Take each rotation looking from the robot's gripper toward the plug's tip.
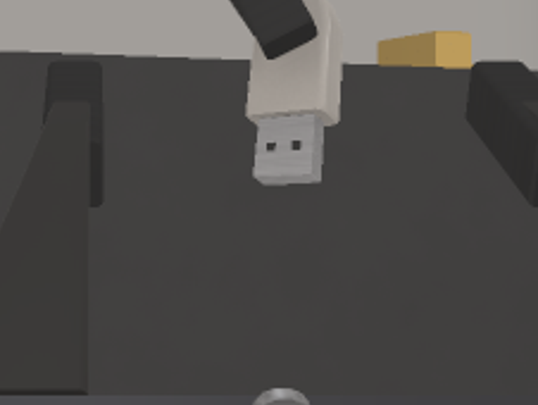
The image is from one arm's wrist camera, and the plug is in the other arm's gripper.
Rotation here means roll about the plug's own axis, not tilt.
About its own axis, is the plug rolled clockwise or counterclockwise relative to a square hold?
clockwise
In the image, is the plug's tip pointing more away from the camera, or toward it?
toward
